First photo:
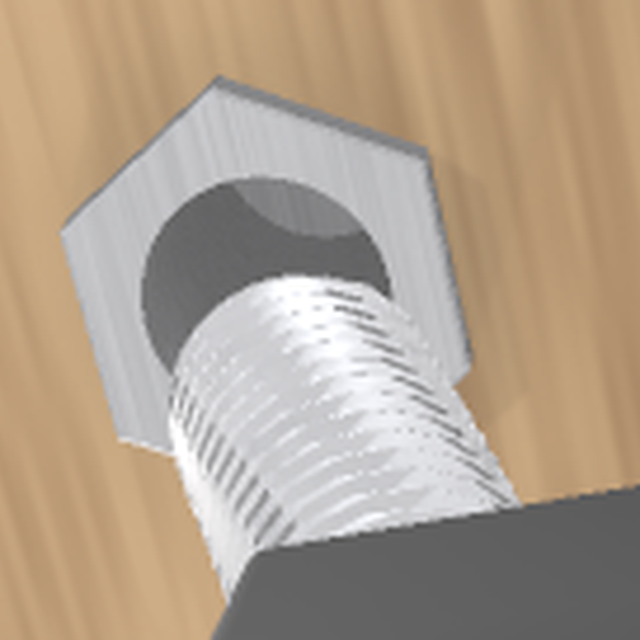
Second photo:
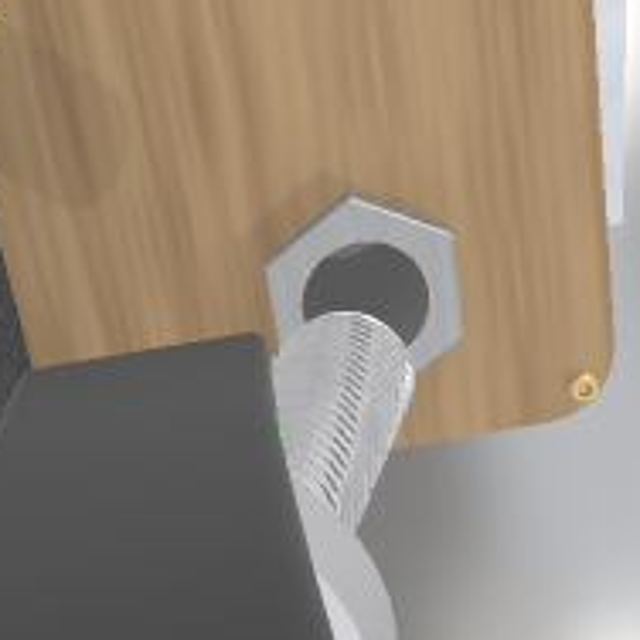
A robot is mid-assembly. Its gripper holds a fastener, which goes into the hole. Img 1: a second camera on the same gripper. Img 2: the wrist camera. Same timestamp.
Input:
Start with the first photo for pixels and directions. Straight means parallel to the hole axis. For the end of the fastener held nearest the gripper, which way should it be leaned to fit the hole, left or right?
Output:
left

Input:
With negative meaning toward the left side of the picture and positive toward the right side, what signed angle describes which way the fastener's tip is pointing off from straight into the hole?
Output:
-14°

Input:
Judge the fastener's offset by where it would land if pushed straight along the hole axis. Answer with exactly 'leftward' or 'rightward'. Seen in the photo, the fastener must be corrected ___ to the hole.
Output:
leftward

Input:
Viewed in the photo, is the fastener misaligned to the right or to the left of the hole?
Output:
Right

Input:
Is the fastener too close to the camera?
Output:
Yes.
